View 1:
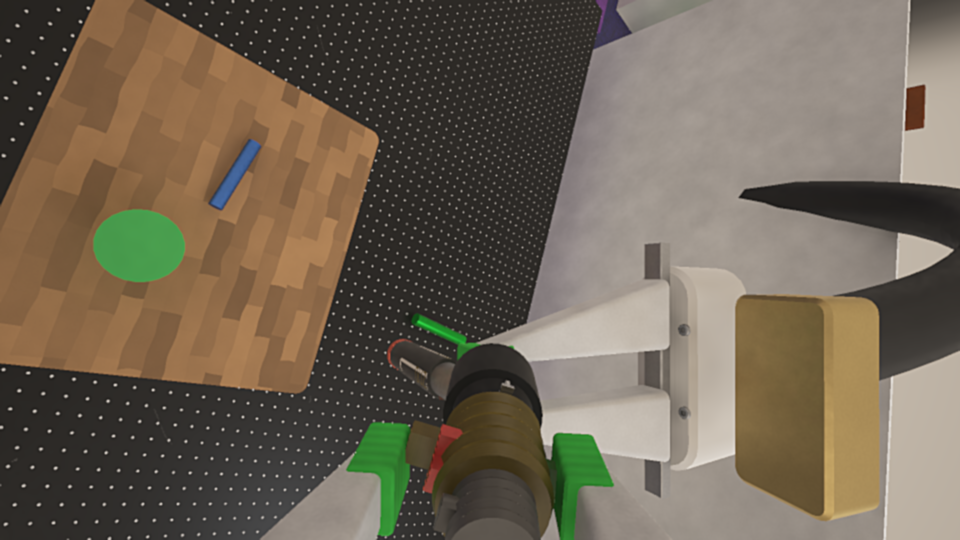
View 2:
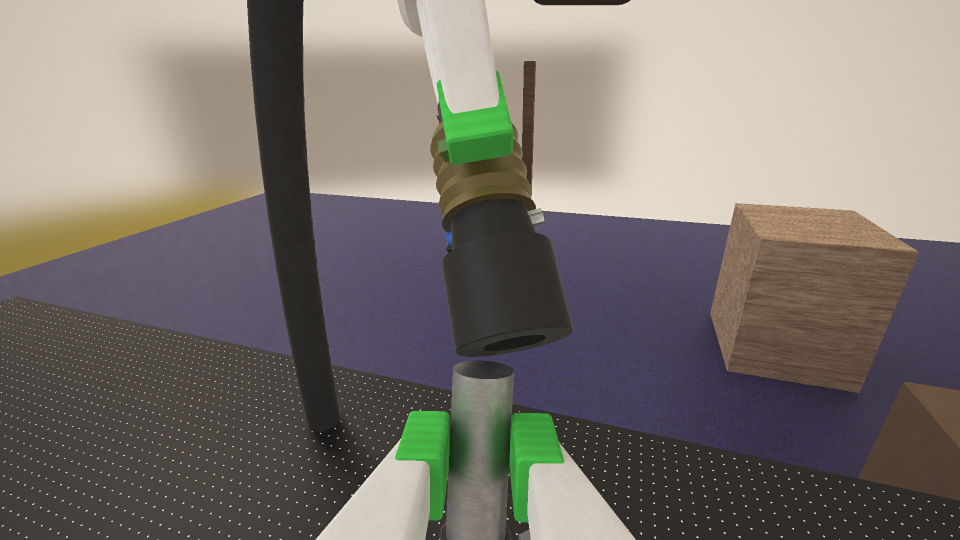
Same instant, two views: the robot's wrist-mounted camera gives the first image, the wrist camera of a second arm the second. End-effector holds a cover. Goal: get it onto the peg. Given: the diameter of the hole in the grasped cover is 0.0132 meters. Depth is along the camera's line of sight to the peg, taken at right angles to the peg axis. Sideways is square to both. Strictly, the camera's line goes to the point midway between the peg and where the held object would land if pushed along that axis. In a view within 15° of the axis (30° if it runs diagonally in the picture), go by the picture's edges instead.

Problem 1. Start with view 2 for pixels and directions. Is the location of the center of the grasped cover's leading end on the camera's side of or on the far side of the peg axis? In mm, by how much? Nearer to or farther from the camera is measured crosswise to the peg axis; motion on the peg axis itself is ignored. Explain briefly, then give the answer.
View 2: leading end at (514, 343), peg at (483, 369)
View 1: leading end at (492, 383), peg at (483, 400)
Let g be the gap along the axis, d the offset away from view 2's camera, and s the offset to the right in view 2
s ≈ 6.0 mm
In view 2 it looks 5.4 mm out along the axis: 0.96 g + 0.29 d - 0.01 s = 5.4
In view 1 it looks 0.1 mm out along the axis: 0.45 g - 0.79 d - 0.42 s = 0.1
Solving: g = 5.7 mm, d = -0.1 mm
Answer: camera's side, 0.1 mm
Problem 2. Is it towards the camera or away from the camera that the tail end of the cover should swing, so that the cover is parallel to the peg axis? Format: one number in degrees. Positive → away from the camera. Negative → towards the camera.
-24
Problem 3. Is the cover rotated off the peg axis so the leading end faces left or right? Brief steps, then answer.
Leading end at (514, 343)
30 mm back along its center line: (488, 212)
If it were straight, that would be at (522, 193)
The difference has a component of 33.4 px left
At about 4.73 px/mm, that's 33.4 / 4.73 = 7.1 mm
Its tail end leans asin(7.1 / 30) = 14° that way, so its leading end points right
Answer: right
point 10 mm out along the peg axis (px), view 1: (497, 408)
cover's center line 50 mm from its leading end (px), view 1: (492, 505)
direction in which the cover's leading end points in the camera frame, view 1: [0.03, -0.15, 0.99]
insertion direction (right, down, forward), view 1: [-0.38, 0.06, 0.92]
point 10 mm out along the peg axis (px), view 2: (485, 320)
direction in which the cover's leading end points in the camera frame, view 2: [0.17, 0.92, -0.34]
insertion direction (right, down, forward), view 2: [-0.05, 1.00, 0.07]
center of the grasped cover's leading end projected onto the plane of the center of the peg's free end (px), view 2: (512, 371)
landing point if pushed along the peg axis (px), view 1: (484, 379)
